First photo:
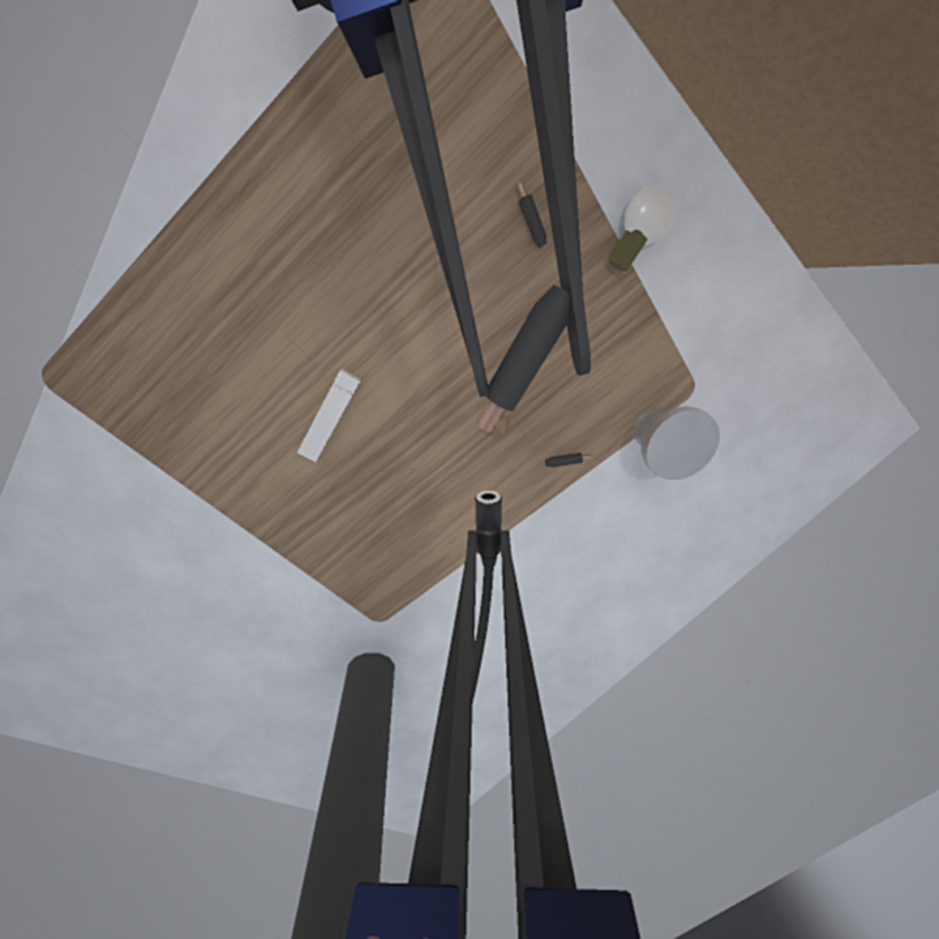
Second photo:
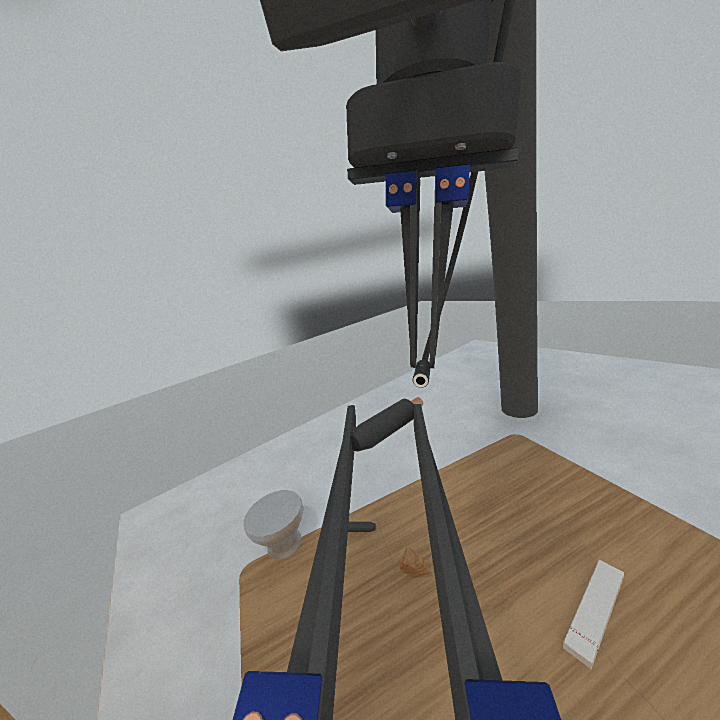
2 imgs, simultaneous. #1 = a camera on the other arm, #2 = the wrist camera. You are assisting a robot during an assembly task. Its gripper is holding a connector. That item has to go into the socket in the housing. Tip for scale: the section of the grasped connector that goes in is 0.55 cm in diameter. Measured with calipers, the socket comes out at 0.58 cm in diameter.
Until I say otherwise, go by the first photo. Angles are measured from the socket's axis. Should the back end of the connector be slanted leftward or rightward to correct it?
It should be slanted leftward.

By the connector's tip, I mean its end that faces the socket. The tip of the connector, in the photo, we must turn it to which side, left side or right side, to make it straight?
right

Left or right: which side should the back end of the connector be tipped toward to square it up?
Left

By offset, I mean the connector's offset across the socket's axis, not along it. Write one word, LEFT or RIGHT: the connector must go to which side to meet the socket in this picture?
RIGHT

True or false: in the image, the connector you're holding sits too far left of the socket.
True
